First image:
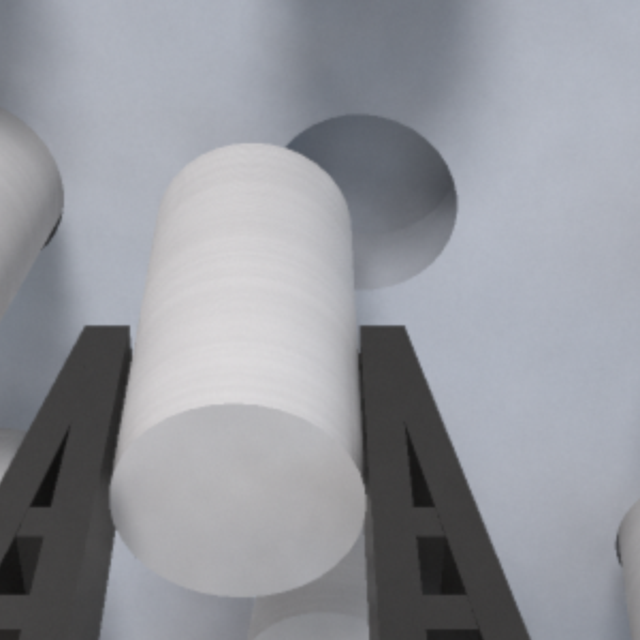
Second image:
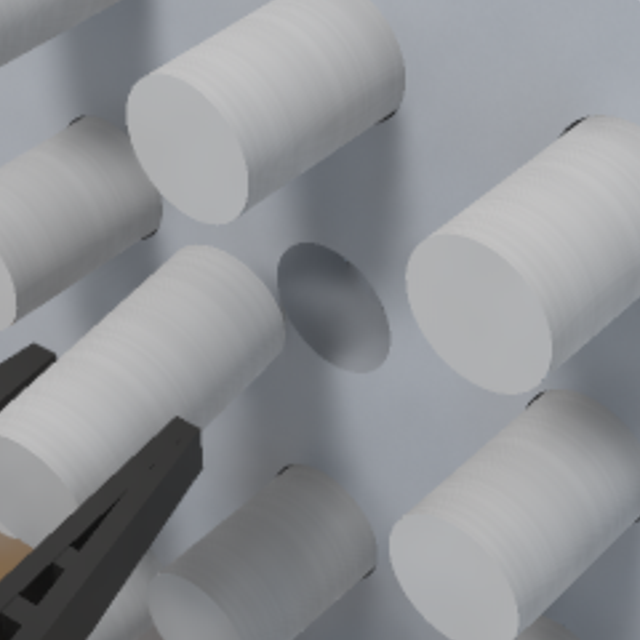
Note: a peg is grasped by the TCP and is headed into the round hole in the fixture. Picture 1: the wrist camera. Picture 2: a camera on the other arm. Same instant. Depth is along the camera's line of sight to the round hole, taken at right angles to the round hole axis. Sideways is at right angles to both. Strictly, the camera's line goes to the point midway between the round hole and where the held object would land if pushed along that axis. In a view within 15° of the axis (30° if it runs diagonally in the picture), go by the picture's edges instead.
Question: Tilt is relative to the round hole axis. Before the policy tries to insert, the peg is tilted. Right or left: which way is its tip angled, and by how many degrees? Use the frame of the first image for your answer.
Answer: Left, 6.6 degrees
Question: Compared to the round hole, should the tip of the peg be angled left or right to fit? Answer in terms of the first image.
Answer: Right.
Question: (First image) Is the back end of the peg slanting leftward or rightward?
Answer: It slants rightward.
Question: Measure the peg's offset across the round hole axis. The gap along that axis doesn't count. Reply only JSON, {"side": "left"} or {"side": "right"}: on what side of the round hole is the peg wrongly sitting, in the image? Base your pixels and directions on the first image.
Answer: {"side": "left"}
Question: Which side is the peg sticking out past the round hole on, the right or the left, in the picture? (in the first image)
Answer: left
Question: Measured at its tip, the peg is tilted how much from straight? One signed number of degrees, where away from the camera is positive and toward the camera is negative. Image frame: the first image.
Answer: -1.6°
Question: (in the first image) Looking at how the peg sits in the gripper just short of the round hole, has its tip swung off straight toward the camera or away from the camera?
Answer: Its tip has swung 1.6° toward the camera.
